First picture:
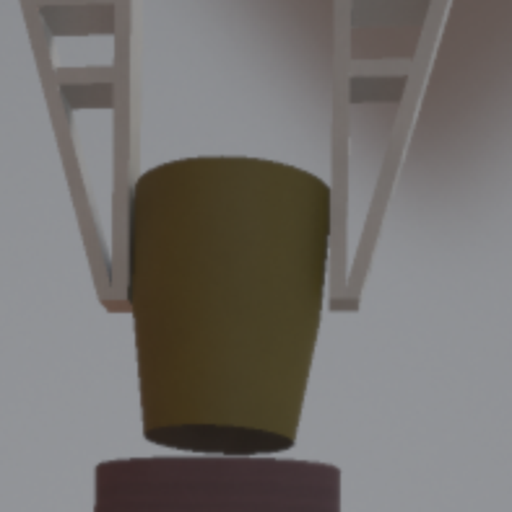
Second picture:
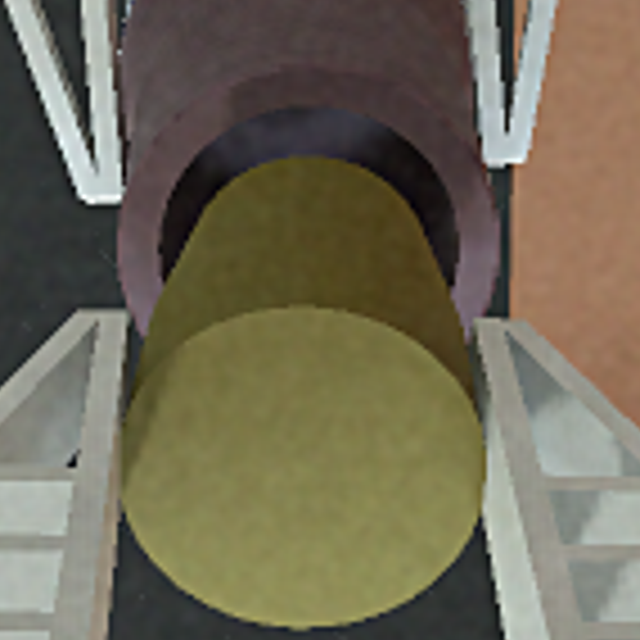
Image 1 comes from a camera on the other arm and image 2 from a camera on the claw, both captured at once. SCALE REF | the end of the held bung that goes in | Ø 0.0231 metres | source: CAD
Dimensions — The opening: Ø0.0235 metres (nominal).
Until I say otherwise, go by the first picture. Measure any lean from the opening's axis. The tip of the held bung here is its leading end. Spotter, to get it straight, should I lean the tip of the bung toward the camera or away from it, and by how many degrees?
Away from the camera, 5°
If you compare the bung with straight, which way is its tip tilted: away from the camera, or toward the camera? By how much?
Toward the camera, 5 degrees
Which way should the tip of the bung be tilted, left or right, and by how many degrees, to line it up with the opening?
Right, 3 degrees
